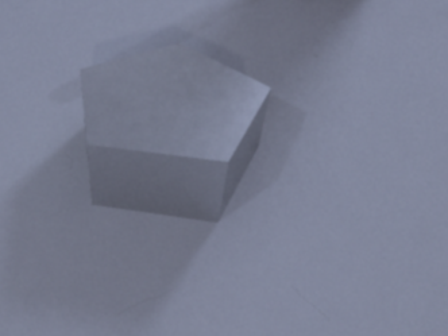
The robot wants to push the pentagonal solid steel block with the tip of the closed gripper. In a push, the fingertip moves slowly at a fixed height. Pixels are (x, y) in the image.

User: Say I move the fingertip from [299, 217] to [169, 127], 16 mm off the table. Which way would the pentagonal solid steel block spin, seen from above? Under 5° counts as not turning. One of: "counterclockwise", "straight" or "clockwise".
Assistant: clockwise
